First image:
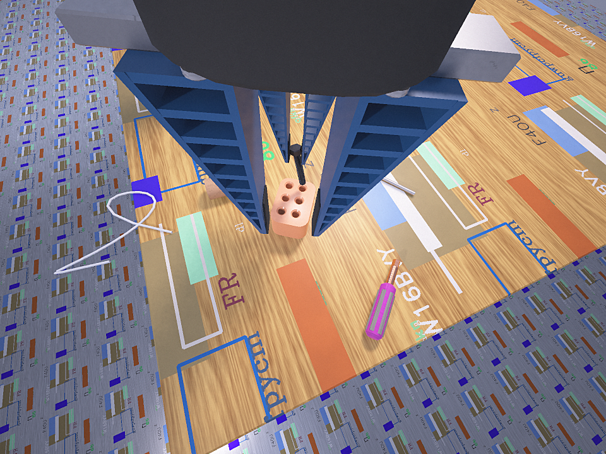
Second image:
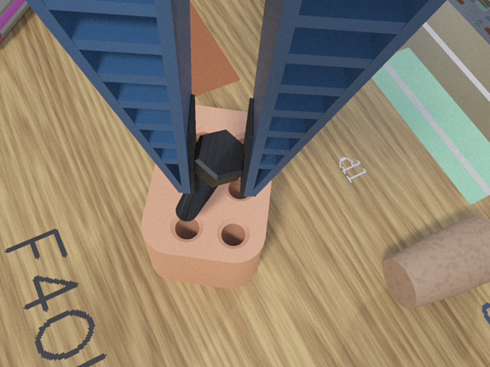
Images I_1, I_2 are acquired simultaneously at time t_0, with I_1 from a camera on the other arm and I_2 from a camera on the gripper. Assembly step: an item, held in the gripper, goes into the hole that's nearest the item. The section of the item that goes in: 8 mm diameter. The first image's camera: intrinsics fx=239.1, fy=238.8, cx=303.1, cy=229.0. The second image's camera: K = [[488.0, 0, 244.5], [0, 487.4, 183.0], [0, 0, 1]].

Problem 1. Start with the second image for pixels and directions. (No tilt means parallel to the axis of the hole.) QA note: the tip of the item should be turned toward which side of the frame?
Right
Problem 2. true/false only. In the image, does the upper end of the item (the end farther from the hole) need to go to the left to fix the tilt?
true
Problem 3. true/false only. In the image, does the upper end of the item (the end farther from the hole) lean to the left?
false
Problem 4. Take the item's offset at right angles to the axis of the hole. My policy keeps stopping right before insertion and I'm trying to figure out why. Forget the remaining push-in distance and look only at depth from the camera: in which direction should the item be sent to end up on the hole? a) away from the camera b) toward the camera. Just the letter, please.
b
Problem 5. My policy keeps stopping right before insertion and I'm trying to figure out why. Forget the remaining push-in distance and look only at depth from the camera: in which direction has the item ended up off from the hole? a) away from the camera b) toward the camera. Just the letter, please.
a
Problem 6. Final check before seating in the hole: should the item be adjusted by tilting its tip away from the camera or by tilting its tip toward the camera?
It should be adjusted by tilting its tip 8° toward the camera.
